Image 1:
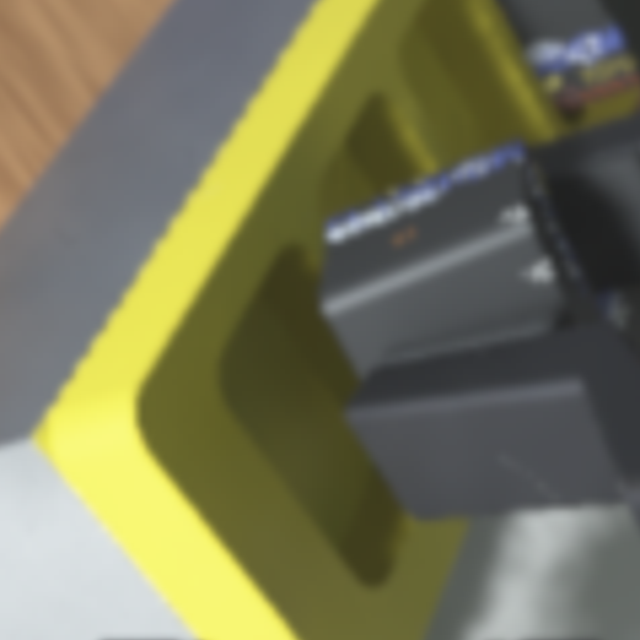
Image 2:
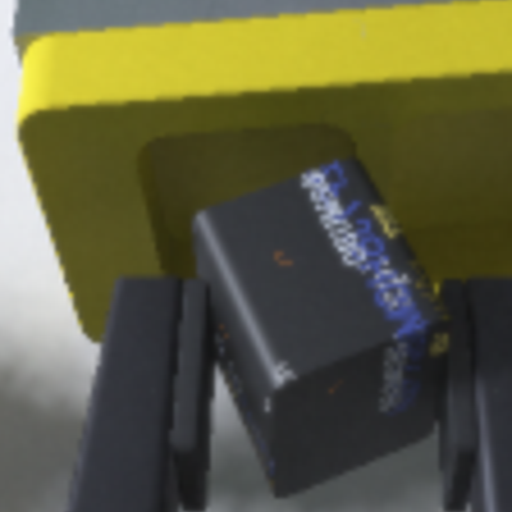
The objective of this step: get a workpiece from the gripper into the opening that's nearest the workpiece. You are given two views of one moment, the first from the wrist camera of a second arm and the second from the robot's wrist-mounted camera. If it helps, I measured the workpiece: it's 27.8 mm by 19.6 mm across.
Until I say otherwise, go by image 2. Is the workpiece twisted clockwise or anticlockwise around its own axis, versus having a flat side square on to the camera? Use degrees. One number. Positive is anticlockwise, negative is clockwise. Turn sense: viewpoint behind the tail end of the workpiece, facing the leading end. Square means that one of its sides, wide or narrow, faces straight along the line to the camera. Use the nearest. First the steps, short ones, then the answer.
Across its leading end, its midline runs from [198, 283] to [358, 225]
Square to the camera, that would run from [201, 293] to [357, 214]
So it's rolled about 13° clockwise
Answer: -13
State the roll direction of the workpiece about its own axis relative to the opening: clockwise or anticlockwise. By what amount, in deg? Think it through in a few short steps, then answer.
Across its leading end, its midline runs from [198, 283] to [358, 225]
Matched to the opening, that would run from [198, 286] to [358, 222]
So it's rolled about 3° clockwise
Answer: 3 degrees clockwise
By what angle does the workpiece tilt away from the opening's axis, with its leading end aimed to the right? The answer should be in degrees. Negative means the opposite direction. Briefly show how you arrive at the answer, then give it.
Leading end at [279, 253]
20 mm back along its center line: [354, 403]
If it were straight, that would be at [287, 411]
The difference has a component of 67.8 px to the right
At about 9.65 px/mm, that's 67.8 / 9.65 = 7.0 mm
Its tail end leans asin(7.0 / 20) = 20° that way, so its leading end points to the left
Answer: -20
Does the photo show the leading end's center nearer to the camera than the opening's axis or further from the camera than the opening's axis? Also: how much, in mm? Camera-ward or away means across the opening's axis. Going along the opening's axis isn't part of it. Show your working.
Image 2: leading end at [279, 253], opening at [255, 221]
Image 1: leading end at [384, 363], opening at [335, 415]
Let g be the gap along the axis, d the offset away from image 2's camera, and s the offset to the right in image 2
s ≈ 2.6 mm
In image 2 it looks 3.8 mm out along the axis: 0.79 g + 0.61 d - 0.01 s = 3.8
In image 1 it looks -4.1 mm across the axis (down is positive): 0.85 d - 0.53 s = -4.1
Solving: g = 7.3 mm, d = -3.2 mm
Answer: 3.2 mm nearer
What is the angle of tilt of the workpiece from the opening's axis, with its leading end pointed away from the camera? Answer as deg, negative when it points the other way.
-4
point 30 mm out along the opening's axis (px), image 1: [580, 356]
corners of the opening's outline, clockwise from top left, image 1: [293, 224], [445, 446], [377, 607], [204, 378]
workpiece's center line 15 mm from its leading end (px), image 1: [517, 310]
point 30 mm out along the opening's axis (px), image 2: [263, 452]
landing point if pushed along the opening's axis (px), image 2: [277, 203]
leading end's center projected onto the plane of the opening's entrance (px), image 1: [329, 377]
